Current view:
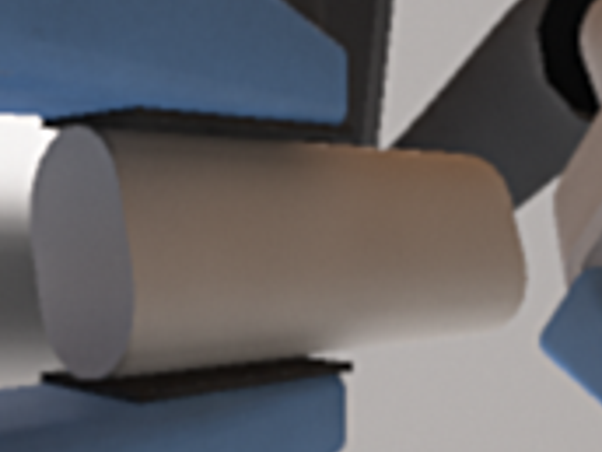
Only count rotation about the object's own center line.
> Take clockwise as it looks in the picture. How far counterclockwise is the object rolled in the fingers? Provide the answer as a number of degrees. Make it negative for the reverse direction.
16.2
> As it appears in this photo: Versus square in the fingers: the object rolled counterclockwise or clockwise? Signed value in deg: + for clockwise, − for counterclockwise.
-16.2
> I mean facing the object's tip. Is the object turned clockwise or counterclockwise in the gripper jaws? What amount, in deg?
16.2° clockwise
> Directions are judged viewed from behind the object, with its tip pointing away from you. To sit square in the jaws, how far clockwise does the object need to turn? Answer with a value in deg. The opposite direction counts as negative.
16.2
